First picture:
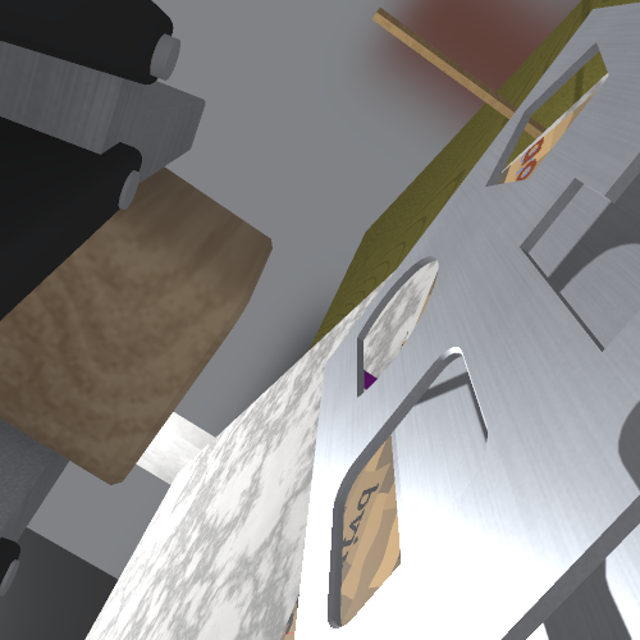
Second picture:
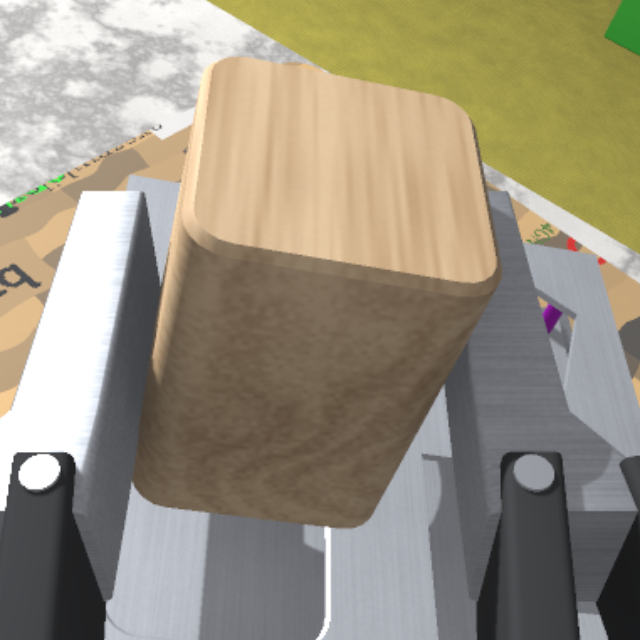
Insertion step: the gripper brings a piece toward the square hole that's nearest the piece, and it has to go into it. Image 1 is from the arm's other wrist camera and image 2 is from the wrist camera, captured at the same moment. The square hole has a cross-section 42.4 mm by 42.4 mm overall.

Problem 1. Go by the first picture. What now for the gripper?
It's lined up and straight, so push it straight in.
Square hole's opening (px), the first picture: (398, 473)
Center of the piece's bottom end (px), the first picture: (203, 354)
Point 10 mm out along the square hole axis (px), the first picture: (353, 445)
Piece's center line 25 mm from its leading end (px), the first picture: (79, 274)
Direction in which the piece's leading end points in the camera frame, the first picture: [0.82, 0.56, 0.13]
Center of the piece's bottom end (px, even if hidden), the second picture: (258, 416)
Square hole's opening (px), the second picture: (222, 535)
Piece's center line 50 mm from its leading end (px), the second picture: (331, 205)
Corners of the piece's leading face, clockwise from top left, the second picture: (161, 316), (361, 347), (368, 529), (133, 500)
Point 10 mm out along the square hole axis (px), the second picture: (231, 509)
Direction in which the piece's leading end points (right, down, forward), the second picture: [-0.24, 0.70, 0.68]
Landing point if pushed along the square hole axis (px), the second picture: (219, 534)
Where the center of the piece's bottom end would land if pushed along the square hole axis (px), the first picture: (396, 475)
